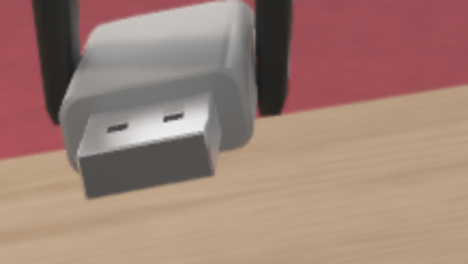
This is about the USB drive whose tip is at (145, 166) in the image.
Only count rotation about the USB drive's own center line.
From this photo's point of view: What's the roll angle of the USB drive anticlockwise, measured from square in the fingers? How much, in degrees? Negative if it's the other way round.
9

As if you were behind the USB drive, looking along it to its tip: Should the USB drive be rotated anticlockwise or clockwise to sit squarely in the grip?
Anticlockwise
